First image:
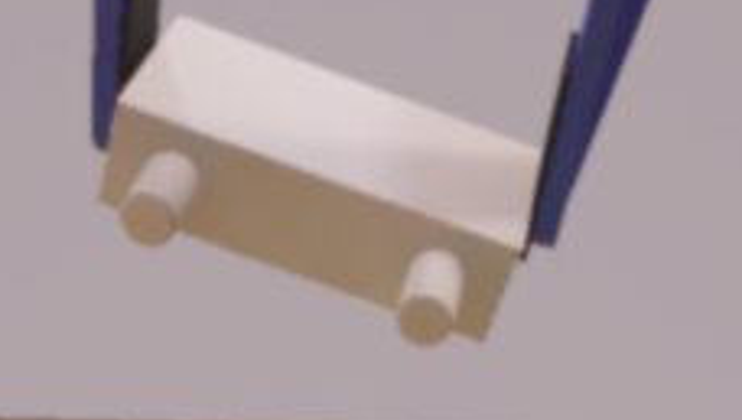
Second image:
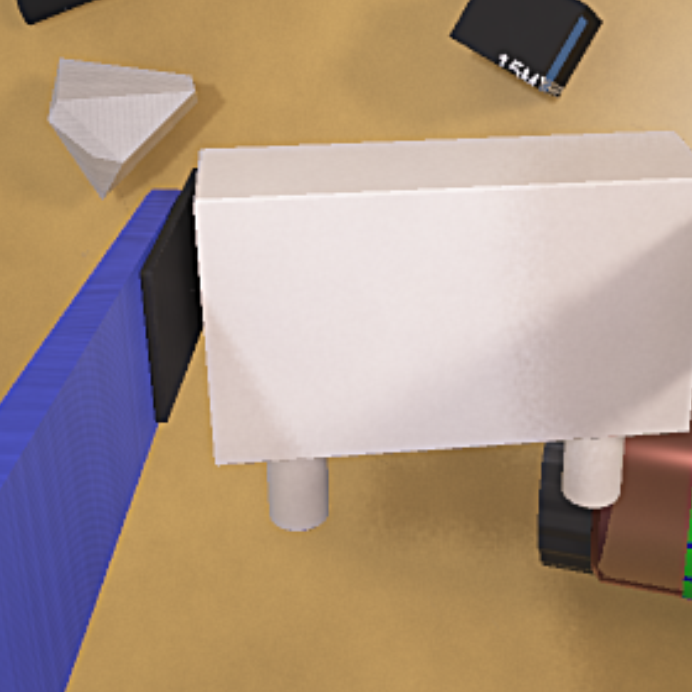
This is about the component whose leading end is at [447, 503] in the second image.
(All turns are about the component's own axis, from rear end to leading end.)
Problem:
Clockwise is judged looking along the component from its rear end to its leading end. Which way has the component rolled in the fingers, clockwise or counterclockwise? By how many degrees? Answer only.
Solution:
counterclockwise, 9°

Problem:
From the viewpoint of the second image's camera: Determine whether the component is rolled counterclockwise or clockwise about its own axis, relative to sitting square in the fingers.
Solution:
counterclockwise

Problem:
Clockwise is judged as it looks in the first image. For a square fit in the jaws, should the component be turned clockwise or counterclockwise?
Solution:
counterclockwise
